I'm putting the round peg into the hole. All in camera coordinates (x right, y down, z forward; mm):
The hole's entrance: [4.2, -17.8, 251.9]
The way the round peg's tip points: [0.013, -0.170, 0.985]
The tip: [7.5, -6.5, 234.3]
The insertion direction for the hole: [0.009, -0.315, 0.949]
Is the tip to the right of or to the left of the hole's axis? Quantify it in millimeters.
Right, 3.4 mm
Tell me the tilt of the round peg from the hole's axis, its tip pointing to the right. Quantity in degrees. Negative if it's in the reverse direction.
0
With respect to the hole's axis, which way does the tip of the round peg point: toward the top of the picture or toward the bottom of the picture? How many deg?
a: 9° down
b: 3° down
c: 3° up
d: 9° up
a
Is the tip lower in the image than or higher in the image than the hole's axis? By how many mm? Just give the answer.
Lower, 5.2 mm
